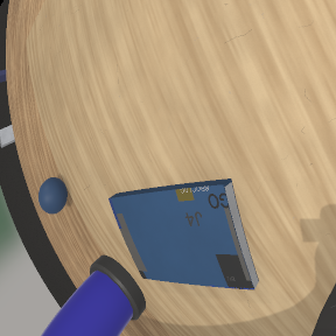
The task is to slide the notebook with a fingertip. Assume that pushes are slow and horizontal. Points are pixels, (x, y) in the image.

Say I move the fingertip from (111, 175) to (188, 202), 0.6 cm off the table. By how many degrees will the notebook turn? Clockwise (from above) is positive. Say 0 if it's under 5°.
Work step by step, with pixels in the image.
In the image, it goes mostly right.
The center of mass is at (174, 238).
The push's line passes above the center of mass.
Pushing right, above the center of mass, turns it clockwise.
Answer: 9
